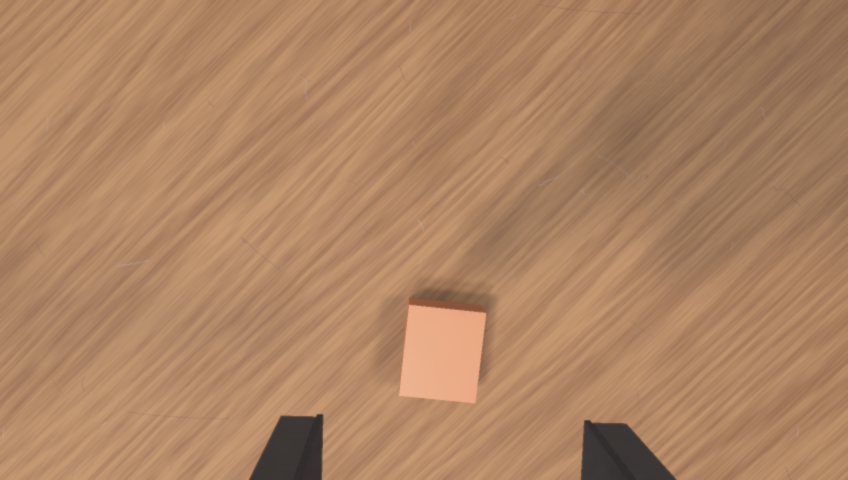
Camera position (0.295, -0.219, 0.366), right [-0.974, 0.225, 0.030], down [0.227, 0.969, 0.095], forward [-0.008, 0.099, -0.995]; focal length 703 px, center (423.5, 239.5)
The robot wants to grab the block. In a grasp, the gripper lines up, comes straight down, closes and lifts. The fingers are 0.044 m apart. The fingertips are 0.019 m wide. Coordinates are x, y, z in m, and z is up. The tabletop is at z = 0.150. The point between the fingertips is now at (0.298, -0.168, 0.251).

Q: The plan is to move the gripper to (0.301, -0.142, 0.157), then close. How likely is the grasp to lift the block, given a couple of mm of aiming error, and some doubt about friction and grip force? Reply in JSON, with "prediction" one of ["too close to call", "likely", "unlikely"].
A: {"prediction": "too close to call"}

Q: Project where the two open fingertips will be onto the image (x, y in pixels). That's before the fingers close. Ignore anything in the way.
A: (369, 421) and (512, 424)

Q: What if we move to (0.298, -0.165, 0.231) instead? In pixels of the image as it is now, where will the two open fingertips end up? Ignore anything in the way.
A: (337, 441) and (558, 445)
